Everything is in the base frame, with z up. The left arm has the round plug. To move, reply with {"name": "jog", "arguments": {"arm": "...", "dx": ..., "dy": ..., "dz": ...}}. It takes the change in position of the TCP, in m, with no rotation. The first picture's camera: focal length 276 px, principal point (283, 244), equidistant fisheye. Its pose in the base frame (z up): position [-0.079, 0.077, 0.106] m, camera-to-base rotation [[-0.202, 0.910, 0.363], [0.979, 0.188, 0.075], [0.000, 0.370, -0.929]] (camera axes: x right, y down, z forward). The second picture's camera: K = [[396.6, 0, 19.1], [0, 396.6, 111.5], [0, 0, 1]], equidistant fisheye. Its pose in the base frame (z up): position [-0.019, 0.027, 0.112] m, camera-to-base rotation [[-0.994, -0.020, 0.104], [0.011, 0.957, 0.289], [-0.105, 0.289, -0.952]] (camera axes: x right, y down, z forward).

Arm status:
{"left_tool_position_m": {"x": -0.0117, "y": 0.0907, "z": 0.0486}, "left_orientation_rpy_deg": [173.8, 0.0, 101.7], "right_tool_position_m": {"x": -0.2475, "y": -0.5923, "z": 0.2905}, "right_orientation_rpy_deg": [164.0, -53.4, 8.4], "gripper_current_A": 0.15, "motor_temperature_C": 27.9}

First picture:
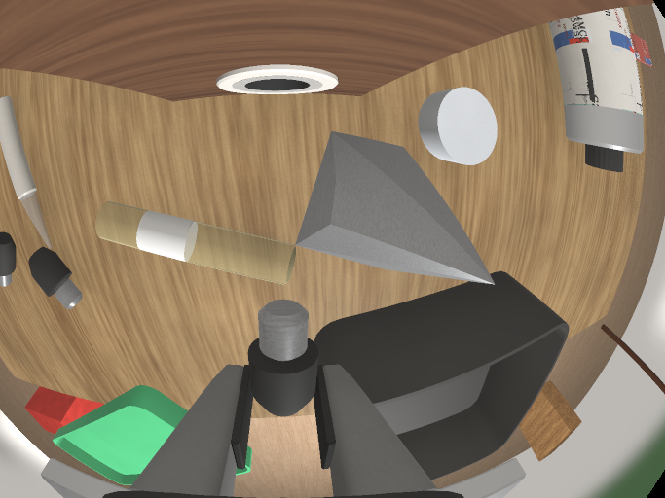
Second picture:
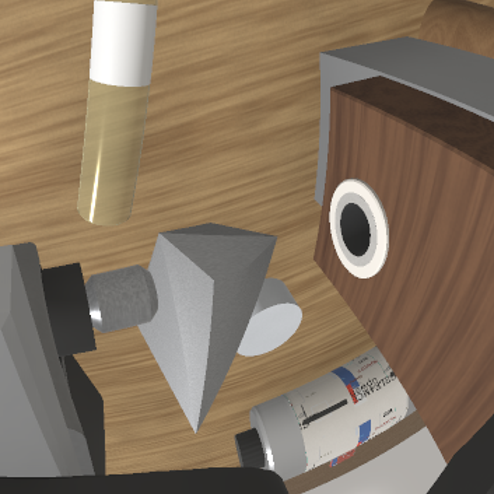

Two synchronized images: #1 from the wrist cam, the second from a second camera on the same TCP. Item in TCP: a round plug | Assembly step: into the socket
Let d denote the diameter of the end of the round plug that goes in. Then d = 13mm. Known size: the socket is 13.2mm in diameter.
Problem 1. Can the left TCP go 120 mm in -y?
{"name": "jog", "arguments": {"arm": "left", "dx": 0.0000, "dy": -0.1200, "dz": 0.0000}}
